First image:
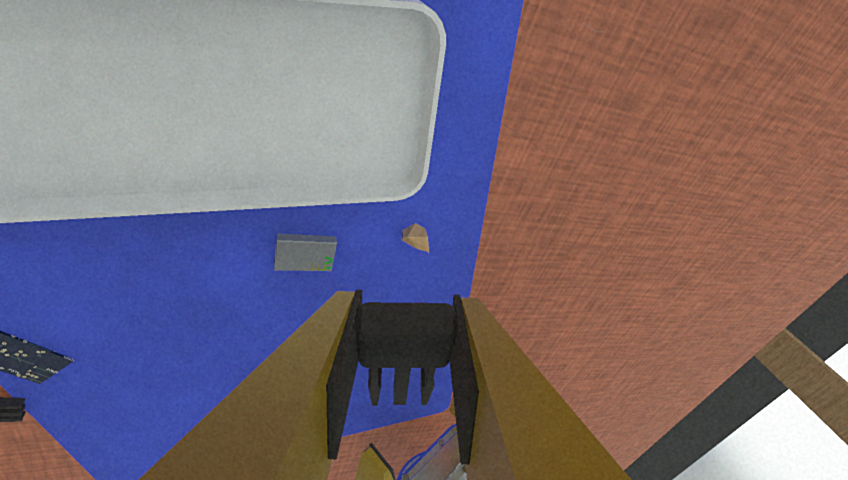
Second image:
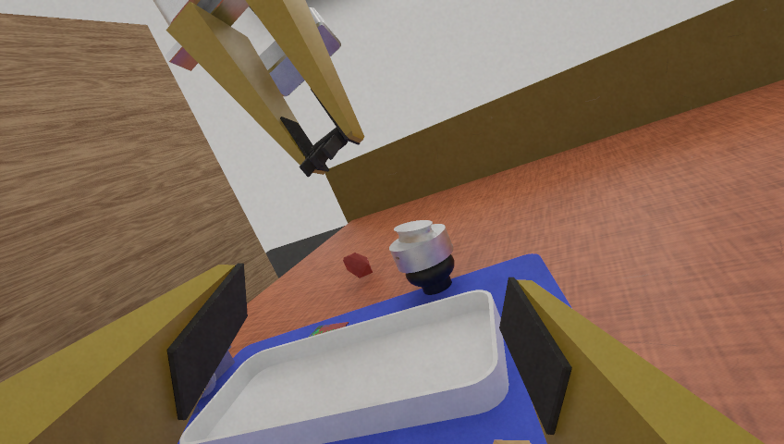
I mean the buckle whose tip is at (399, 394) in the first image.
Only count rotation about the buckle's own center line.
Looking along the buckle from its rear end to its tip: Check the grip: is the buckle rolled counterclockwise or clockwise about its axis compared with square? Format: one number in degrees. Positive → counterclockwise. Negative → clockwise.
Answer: 4
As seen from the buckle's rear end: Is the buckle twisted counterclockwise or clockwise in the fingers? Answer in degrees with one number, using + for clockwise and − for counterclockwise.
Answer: -4
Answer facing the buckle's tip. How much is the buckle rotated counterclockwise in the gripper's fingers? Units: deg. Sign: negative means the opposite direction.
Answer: -4
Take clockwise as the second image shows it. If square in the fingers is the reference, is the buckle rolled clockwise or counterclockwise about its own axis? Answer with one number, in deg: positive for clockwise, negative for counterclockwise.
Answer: 4
